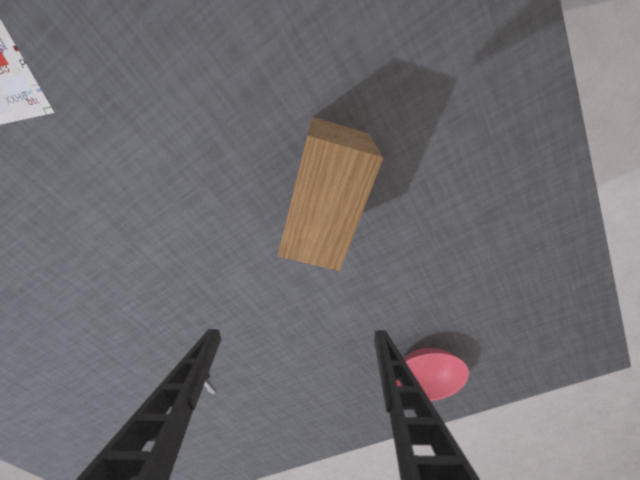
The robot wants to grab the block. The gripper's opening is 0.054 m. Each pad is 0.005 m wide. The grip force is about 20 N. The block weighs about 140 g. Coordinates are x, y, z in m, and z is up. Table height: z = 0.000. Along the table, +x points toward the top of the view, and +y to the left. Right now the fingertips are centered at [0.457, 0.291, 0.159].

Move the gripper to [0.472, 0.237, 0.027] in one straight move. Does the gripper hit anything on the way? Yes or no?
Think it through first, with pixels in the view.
Path of the gripper's tip: [297, 334] to [388, 174]
Height above the table: 0.159 m to 0.027 m
After 0.100 m, a finger hits the block at [324, 206].
Answer: Yes
